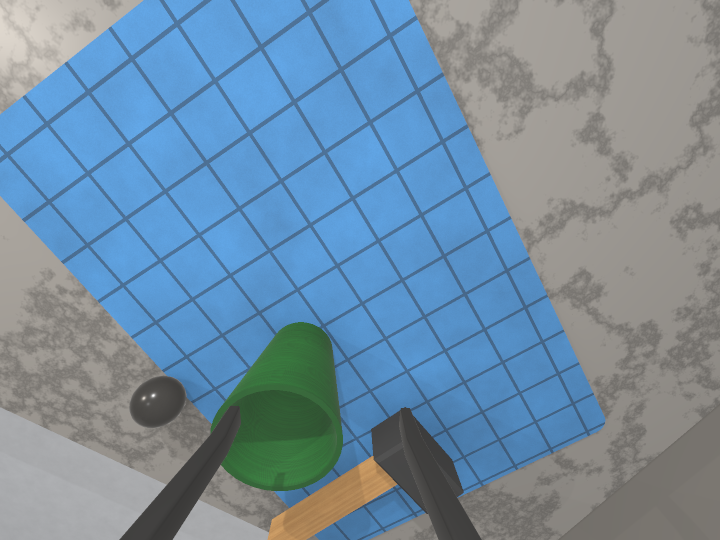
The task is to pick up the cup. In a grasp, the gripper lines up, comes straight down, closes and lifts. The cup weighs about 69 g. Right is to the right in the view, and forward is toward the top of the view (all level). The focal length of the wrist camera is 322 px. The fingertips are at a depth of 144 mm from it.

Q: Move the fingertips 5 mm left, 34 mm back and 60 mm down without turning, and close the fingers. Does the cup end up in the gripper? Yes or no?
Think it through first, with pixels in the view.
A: Open fingertips: (267, 393) and (376, 394)
Their height above the table: 72 mm
Way in: clear.
The fingers overlap it by 29 mm from their tips.
Width at the pads: 7 mm
Once gripped, the pads press on it about 10° from head-on.
Weight: about 69 g
Center of mass: (292, 384), 34 mm horizontally from the middle of where it's gripped
The pads can hold that.
Answer: Yes

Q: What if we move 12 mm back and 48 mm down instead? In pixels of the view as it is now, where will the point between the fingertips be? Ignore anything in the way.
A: (328, 375)

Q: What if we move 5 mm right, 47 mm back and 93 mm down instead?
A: (339, 379)

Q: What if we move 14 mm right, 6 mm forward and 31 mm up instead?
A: (353, 463)

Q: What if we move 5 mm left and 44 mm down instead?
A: (319, 361)

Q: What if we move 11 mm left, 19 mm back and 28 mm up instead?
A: (287, 511)

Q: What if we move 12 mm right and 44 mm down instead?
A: (347, 361)

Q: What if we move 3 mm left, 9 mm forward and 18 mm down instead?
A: (317, 374)

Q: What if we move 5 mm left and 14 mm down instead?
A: (313, 396)
